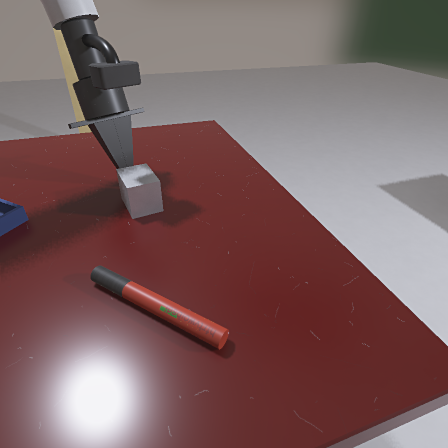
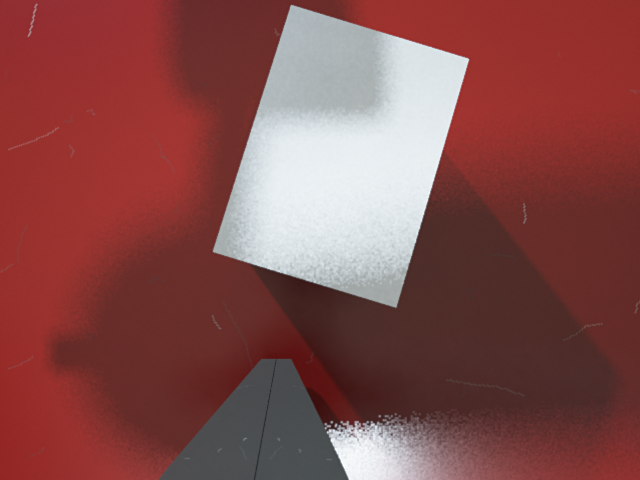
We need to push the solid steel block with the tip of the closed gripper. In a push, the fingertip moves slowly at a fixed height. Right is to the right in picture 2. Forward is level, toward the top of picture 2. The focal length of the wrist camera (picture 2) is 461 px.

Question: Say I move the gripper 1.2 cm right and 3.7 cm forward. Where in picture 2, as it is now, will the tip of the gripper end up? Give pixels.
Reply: (317, 239)

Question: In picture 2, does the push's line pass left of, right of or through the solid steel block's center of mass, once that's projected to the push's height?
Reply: Through it

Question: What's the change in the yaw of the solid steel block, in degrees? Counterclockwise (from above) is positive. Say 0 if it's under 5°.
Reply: 0

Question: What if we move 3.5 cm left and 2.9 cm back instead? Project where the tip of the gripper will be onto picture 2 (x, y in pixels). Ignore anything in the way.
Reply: (153, 470)
